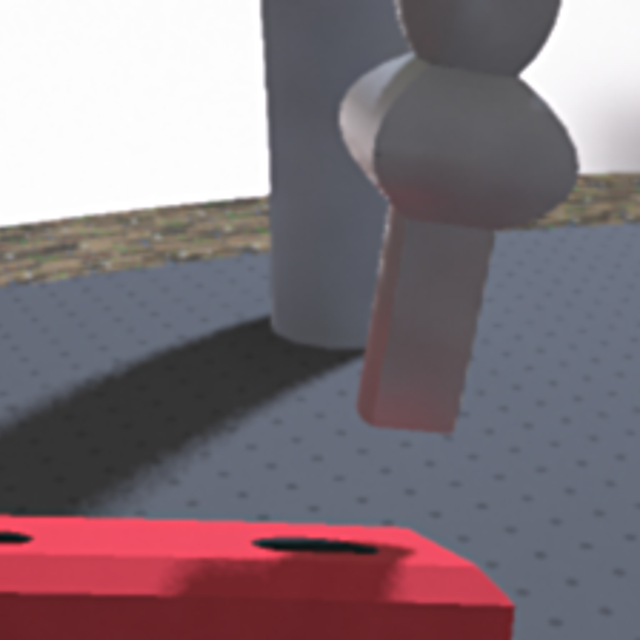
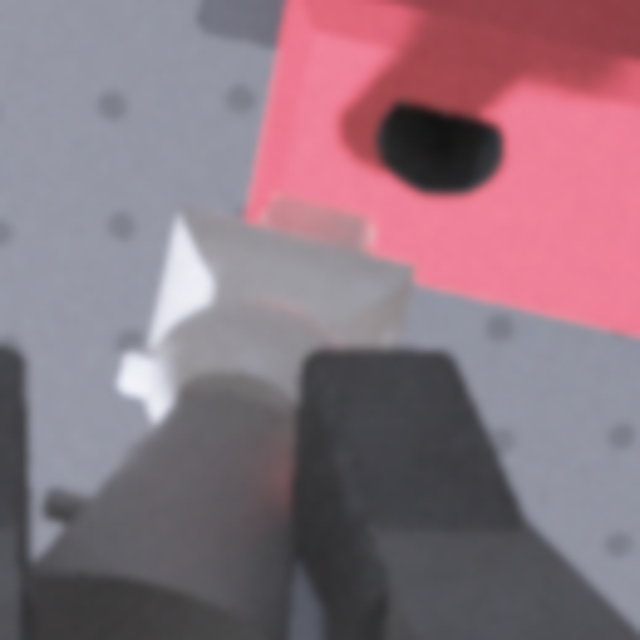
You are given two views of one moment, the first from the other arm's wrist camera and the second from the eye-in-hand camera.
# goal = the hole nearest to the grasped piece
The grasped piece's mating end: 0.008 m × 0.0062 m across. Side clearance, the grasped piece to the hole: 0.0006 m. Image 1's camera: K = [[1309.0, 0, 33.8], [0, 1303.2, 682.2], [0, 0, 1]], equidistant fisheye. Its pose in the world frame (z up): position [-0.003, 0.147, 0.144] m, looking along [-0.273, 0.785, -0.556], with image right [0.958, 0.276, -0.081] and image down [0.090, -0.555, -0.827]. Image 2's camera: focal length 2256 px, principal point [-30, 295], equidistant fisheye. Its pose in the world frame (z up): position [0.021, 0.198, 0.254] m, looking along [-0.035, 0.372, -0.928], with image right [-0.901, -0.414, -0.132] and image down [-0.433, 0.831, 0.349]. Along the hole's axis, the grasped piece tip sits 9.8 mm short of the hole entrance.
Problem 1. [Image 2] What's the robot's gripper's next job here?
Tilt the grasped piece's rear end 22° away from the viewer, pivoting on its tip. Shift the grasped piece 7.3 mm to the right and 2.6 mm toward the viewer. Then push it straight in.

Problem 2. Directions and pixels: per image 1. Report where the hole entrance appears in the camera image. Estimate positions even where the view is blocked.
[314, 546]

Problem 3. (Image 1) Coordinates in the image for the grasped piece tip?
[405, 418]

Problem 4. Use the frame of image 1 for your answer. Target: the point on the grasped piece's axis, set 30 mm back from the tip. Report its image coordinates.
[472, 33]

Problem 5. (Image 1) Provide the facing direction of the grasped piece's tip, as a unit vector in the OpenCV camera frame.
[-0.05, 0.80, 0.60]

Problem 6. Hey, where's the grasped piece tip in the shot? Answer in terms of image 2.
[317, 232]

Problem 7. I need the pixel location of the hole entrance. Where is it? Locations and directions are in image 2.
[441, 145]

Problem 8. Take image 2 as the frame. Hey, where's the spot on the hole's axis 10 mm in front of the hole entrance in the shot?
[426, 227]

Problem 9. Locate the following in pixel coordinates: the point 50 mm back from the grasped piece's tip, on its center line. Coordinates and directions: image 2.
[208, 492]

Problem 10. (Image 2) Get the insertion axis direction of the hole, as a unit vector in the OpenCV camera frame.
[0.26, -0.61, 0.75]

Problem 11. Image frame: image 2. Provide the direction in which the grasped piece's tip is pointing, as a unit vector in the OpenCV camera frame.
[0.25, -0.28, 0.93]

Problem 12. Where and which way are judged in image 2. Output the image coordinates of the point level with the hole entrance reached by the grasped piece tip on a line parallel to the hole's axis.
[336, 152]

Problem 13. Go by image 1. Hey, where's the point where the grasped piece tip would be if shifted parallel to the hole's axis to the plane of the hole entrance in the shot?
[398, 544]

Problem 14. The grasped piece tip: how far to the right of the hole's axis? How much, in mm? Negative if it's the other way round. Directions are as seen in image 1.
6.4
